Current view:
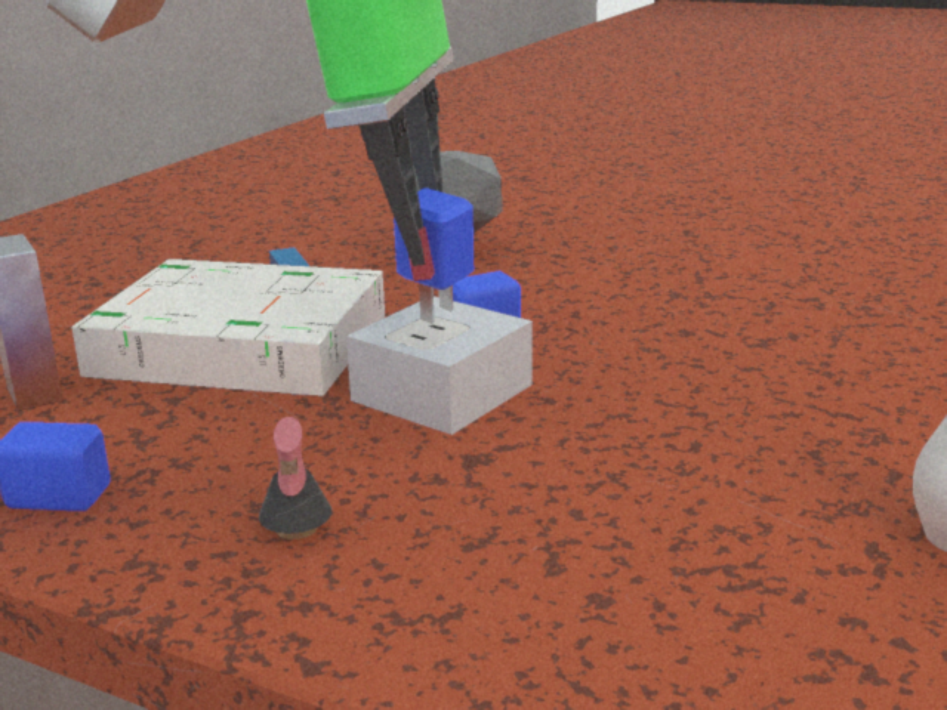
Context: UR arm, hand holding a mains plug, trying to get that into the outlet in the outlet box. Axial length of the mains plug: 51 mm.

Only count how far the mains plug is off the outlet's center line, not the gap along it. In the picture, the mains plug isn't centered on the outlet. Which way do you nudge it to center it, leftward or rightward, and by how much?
Leftward, 4.1 mm

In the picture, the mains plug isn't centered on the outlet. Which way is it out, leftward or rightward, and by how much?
Rightward, 4.1 mm

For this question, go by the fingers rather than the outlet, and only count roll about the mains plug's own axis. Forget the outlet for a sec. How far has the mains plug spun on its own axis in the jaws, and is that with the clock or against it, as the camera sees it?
27 degrees with the clock

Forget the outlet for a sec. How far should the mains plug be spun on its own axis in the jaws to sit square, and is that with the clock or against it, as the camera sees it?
27 degrees against the clock

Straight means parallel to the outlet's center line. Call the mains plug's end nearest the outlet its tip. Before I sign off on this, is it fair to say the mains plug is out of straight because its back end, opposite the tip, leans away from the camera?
No
